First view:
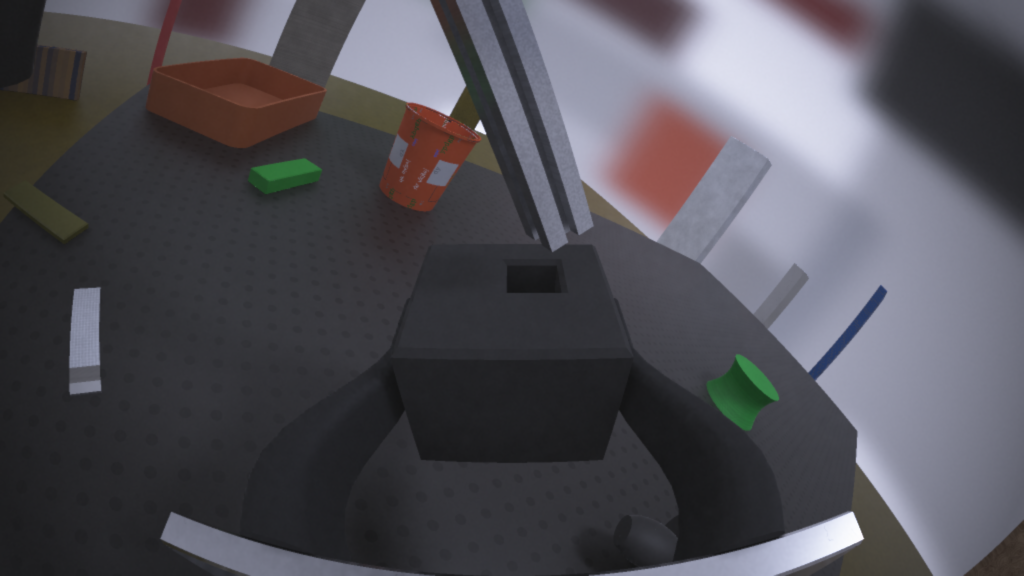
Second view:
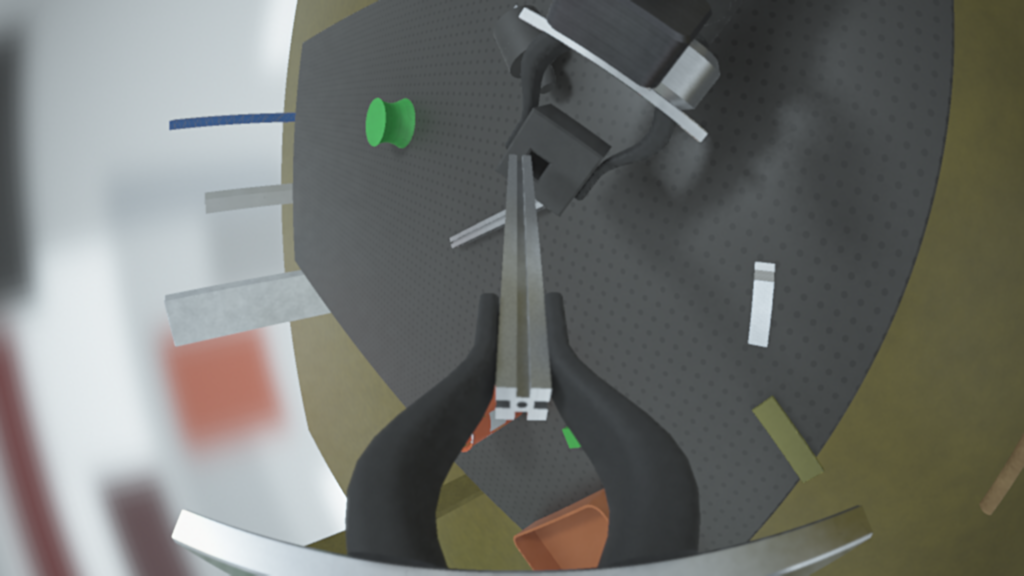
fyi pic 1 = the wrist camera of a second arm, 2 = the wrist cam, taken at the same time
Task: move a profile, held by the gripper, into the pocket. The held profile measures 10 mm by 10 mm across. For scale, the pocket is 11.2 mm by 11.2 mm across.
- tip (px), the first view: (558, 230)
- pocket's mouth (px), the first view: (533, 274)
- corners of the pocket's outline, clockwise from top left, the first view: (506, 261), (557, 261), (562, 289), (506, 289)
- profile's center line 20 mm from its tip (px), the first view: (527, 138)
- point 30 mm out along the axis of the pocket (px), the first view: (537, 132)
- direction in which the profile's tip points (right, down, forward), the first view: [0.33, 0.73, 0.60]
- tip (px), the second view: (519, 164)
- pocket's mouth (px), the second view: (534, 166)
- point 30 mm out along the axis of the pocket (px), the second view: (513, 181)
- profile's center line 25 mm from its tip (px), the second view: (519, 184)
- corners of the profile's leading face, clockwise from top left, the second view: (509, 154), (530, 155), (529, 175), (508, 174)
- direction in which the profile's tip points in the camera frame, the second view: [0.01, -0.59, 0.81]
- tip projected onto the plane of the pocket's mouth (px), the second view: (526, 160)
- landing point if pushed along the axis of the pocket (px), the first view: (555, 274)
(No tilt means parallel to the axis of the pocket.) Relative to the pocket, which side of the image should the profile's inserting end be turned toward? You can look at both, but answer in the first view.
Left
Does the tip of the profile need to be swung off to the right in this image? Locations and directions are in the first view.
No.
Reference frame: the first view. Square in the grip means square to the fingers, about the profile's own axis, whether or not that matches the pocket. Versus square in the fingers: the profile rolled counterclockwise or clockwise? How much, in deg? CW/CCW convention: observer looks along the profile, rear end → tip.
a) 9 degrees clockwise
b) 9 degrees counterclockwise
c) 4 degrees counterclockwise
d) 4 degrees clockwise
d
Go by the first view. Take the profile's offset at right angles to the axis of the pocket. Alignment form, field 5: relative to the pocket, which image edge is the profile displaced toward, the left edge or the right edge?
Right edge
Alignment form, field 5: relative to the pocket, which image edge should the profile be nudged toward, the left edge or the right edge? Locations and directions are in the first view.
Left edge
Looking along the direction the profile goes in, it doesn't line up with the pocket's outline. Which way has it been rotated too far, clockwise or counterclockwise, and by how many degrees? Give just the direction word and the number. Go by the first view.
counterclockwise 28
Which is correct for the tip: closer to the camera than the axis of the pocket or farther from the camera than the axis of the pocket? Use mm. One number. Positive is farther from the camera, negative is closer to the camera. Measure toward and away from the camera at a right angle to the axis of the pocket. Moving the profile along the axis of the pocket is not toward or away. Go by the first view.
0
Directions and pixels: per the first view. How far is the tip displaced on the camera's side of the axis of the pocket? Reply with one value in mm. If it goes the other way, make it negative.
0
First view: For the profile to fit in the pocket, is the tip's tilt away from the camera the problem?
Yes
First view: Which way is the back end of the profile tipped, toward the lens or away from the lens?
Toward the lens
